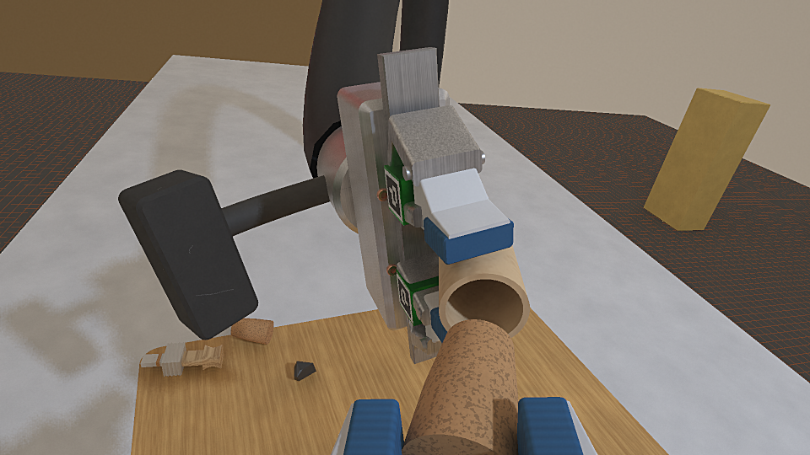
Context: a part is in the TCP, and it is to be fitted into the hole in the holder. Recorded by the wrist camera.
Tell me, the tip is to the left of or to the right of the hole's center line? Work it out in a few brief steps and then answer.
Tip at [479, 345], hole at [483, 311]
Gap along the axis ≈ 15.8 mm
Pushed straight in, it lands at [474, 308]
Its miss has a component of 8.7 px to the left
Scale that way ≈ 3.47 px/mm
Offset = 8.7 / 3.47 = 2.5 mm
So: left
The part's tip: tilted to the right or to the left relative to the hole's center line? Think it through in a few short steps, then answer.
Tip at [479, 345]
30 mm back along its center line: [460, 450]
If it were straight, that would be at [491, 449]
The difference has a component of 30.5 px to the left
At about 4.97 px/mm, that's 30.5 / 4.97 = 6.1 mm
Its back end leans asin(6.1 / 30) = 12° that way, so its tip points to the right
So: right
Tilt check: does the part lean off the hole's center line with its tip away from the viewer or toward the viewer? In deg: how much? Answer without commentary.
toward, 1 degree
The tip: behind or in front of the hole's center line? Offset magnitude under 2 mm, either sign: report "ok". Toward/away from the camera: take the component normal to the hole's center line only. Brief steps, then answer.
Tip at [479, 345], hole at [483, 311]
Gap along the axis ≈ 15.8 mm
Pushed straight in, it lands at [474, 308]
Its miss has a component of 3.9 px toward the viewer
Scale that way ≈ 2.75 px/mm
Offset = 3.9 / 2.75 = 1.4 mm
So: ok
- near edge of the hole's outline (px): [480, 279]
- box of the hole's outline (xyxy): [445, 279, 523, 340]
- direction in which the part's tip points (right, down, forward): [0.26, -0.50, 0.83]
